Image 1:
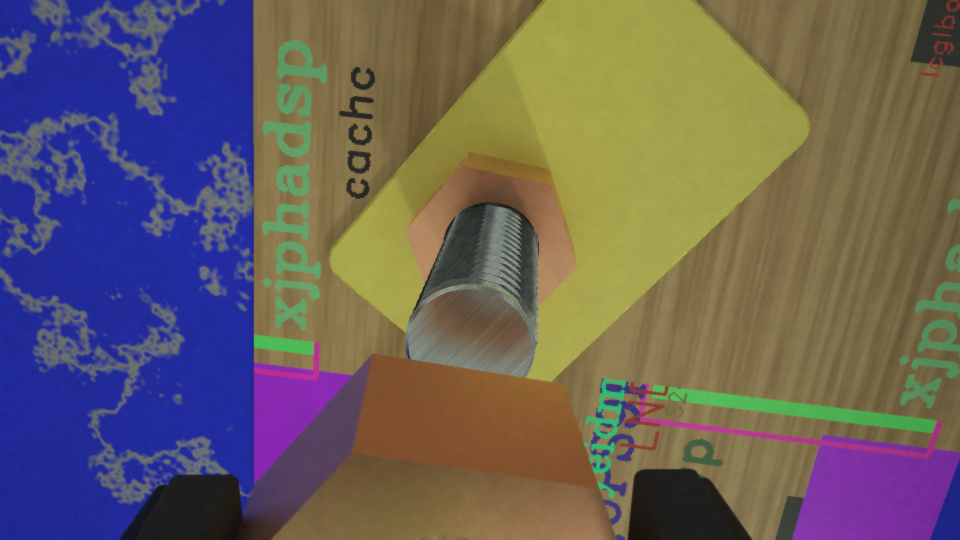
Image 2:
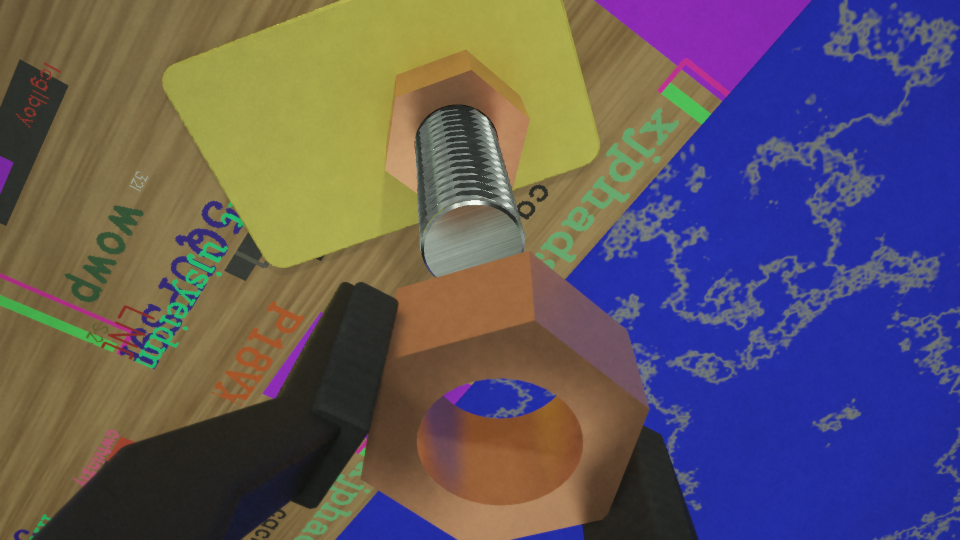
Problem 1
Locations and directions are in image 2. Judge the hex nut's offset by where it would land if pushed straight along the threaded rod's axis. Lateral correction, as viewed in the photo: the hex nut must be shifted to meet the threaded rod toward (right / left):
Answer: Left
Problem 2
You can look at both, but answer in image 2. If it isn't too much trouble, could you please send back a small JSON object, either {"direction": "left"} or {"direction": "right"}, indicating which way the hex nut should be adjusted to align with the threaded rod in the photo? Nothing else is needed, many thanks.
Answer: {"direction": "left"}
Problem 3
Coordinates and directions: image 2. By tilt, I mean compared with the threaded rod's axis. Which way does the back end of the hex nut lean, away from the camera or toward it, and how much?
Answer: Toward the camera, 4 degrees.
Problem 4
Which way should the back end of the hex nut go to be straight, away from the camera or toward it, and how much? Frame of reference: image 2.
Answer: Away from the camera, 4 degrees.
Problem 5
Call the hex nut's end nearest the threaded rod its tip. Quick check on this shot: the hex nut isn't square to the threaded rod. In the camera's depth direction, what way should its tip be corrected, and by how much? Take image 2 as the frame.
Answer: Toward the camera, 4°
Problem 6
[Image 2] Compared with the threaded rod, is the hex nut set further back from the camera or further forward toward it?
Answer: Further forward
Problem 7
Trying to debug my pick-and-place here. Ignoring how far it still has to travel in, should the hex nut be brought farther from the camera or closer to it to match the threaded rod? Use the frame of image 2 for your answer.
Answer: Farther
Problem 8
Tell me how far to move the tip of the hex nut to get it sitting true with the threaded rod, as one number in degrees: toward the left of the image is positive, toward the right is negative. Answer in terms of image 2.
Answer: 6°
